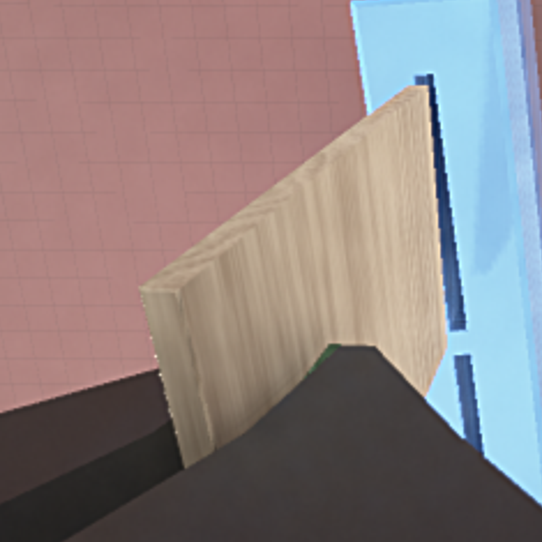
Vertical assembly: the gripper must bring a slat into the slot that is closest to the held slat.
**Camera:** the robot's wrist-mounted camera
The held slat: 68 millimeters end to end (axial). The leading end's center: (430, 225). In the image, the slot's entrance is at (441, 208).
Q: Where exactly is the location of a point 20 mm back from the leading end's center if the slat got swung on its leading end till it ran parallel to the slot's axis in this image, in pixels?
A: (401, 265)
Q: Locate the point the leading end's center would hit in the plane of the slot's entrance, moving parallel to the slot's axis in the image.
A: (441, 208)
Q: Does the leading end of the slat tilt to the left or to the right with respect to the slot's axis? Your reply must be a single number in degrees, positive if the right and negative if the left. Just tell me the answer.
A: 4
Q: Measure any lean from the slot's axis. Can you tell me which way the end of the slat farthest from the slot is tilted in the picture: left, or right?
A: Left
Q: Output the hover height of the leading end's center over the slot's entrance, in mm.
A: 11
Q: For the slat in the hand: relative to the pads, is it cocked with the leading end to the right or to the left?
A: Right
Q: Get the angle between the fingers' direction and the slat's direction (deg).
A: 8
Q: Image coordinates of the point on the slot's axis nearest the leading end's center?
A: (430, 225)
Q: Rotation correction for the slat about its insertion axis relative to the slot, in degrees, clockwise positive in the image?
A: -5
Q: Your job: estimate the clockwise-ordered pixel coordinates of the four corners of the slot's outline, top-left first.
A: (413, 75), (433, 73), (467, 329), (449, 331)
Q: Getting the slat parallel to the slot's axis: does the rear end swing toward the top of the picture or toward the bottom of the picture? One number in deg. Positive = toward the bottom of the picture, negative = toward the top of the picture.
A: -7
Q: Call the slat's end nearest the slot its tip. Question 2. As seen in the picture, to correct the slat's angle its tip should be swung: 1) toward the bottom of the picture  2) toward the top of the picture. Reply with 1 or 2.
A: 1
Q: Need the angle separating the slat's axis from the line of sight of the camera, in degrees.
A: 30
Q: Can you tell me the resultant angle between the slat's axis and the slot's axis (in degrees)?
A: 8
